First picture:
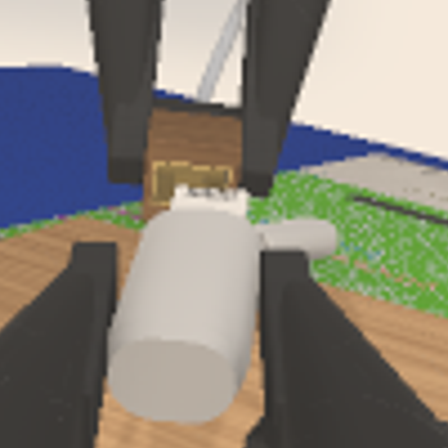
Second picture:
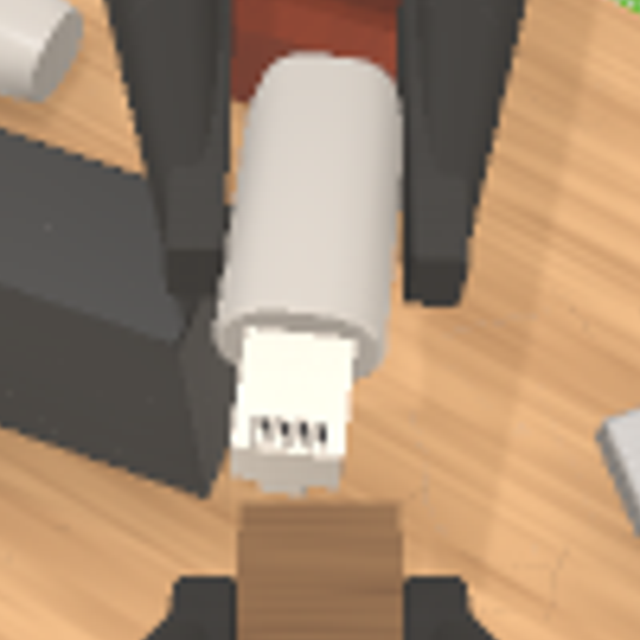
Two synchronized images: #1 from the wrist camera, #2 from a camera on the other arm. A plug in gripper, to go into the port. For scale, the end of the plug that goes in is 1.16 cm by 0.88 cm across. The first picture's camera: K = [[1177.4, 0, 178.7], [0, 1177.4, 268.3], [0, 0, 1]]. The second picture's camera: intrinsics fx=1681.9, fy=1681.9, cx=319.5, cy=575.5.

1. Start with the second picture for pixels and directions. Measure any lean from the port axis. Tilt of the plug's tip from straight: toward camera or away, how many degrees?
Toward, 3°
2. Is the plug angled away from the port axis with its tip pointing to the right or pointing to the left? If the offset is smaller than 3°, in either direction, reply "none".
left
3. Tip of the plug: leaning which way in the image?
Left
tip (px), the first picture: (211, 206)
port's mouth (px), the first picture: (190, 186)
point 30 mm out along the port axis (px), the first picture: (187, 262)
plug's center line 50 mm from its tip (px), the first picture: (173, 374)
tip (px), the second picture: (285, 468)
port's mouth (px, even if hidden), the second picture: (319, 533)
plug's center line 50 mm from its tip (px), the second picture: (328, 103)
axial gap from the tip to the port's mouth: 8 mm
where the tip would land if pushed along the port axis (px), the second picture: (284, 534)
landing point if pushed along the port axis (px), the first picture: (211, 189)
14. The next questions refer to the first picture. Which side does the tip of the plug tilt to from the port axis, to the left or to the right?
right
